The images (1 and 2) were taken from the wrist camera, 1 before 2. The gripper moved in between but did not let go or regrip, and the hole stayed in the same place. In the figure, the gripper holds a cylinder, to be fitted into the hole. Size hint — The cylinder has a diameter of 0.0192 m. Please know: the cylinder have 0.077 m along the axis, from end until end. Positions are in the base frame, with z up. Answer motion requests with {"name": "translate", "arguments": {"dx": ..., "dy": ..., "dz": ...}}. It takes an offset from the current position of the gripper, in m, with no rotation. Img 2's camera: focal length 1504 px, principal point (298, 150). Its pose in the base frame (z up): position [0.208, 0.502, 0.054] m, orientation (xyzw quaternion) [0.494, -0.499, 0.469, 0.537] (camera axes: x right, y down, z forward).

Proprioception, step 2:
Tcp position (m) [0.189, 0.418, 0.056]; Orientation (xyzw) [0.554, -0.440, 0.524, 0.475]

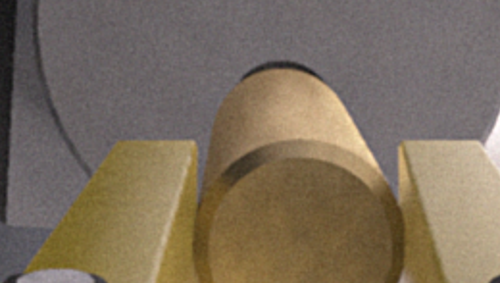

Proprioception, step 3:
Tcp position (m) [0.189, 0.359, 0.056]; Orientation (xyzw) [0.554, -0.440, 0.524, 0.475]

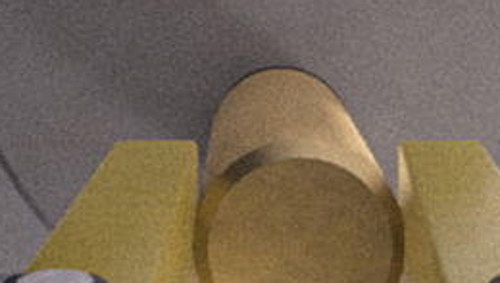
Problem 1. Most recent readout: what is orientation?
[0.554, -0.440, 0.524, 0.475]
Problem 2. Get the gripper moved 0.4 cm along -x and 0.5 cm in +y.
{"name": "translate", "arguments": {"dx": -0.004, "dy": 0.005, "dz": 0.000}}
